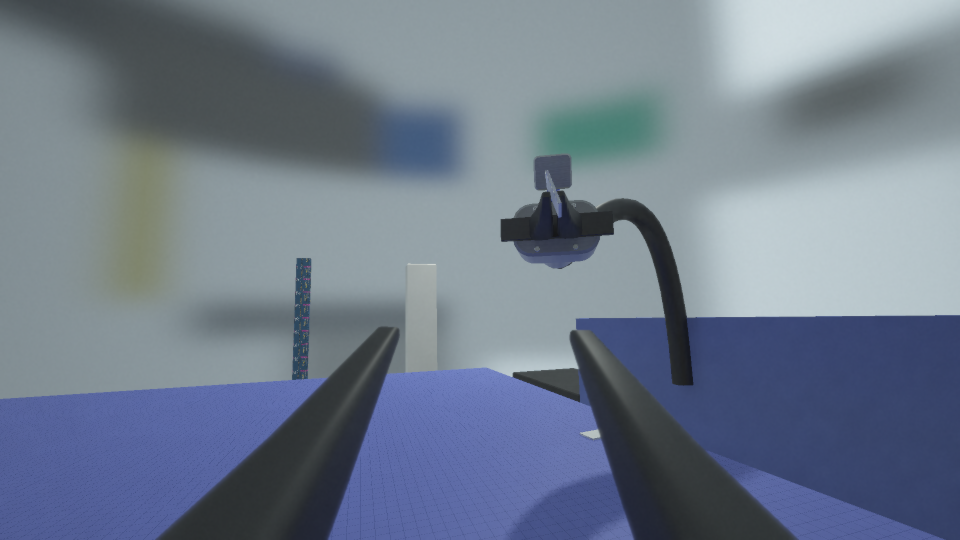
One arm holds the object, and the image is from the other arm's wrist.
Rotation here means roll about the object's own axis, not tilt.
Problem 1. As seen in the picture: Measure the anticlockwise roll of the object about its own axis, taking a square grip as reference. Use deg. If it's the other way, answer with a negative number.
+18
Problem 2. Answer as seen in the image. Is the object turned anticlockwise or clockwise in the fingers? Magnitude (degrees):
anticlockwise, 18°
